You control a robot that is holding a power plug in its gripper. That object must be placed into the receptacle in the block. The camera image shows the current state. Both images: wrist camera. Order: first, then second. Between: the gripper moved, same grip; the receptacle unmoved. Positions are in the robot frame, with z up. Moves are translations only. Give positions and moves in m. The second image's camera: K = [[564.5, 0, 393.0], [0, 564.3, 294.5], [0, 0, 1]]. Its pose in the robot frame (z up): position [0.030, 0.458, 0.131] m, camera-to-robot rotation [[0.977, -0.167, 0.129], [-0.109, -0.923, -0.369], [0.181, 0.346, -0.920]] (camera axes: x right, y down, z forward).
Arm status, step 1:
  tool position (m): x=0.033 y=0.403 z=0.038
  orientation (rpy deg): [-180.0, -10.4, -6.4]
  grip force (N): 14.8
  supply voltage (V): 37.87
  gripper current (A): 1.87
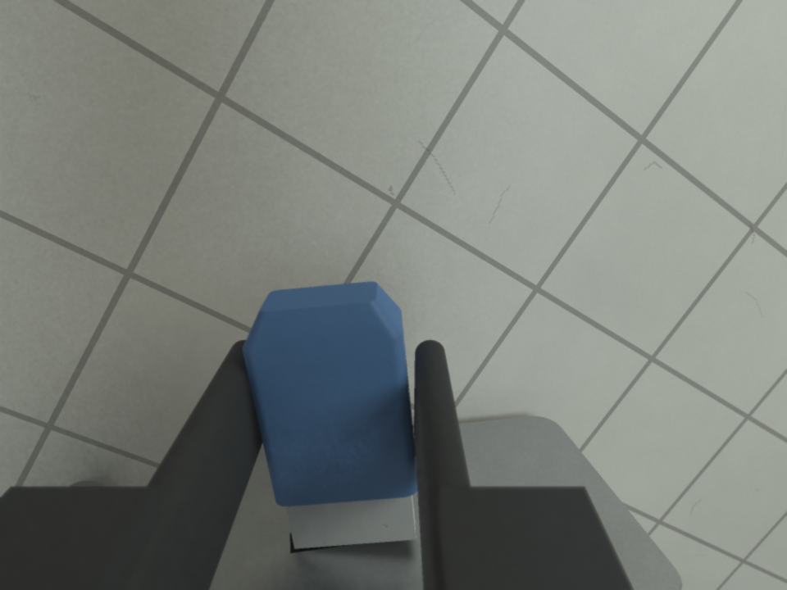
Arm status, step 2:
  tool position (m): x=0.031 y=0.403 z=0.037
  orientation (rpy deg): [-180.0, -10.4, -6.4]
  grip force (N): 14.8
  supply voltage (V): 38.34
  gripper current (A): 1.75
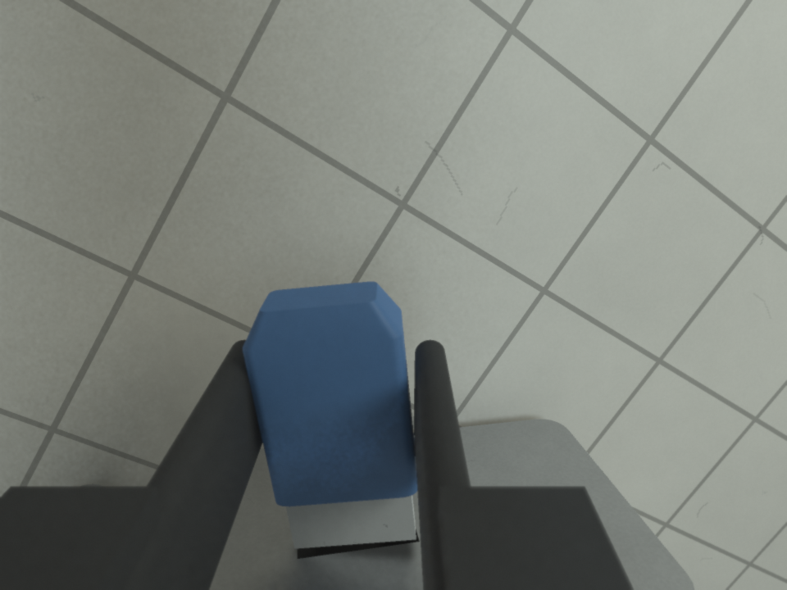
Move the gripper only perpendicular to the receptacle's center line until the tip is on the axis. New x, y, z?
x=0.031 y=0.403 z=0.037

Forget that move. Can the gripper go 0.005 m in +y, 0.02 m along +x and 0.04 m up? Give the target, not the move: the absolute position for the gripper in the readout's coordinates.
x=0.051 y=0.408 z=0.077

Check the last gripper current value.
1.75 A
